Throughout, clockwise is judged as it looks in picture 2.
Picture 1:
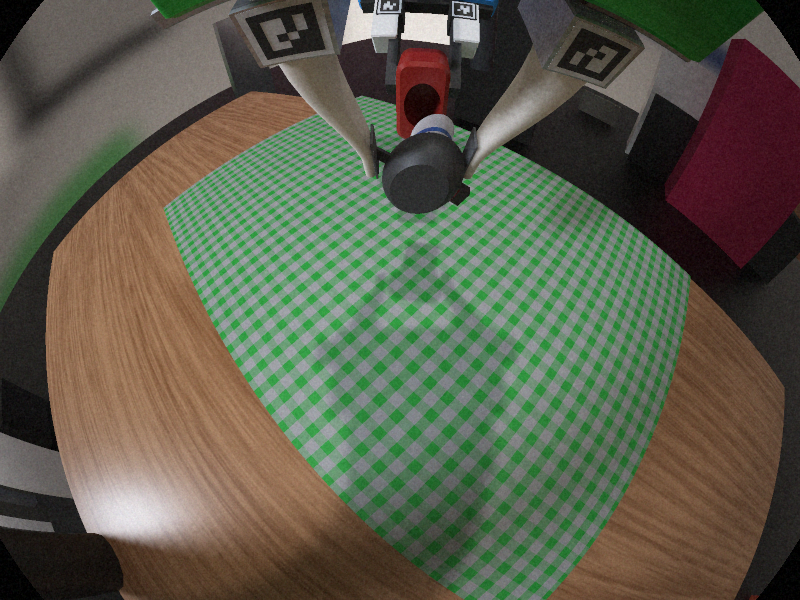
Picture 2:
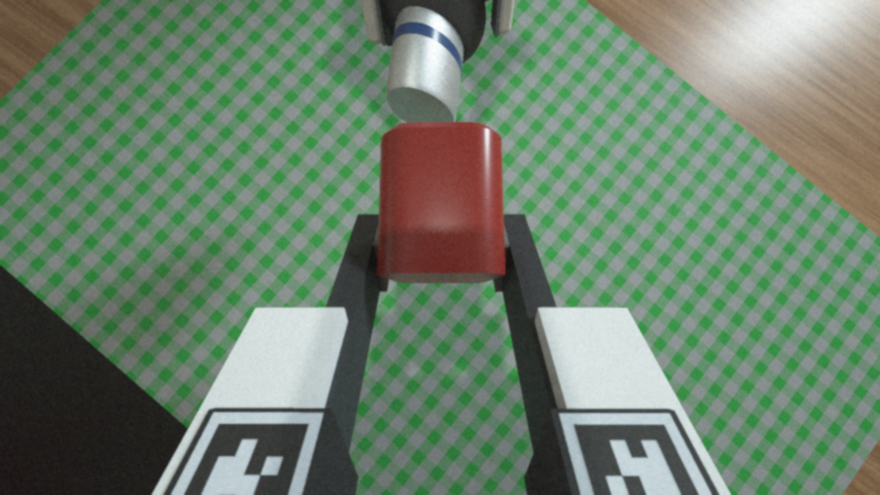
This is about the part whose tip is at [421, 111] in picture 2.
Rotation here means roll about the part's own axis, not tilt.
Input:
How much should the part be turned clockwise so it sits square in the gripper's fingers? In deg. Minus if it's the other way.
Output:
27
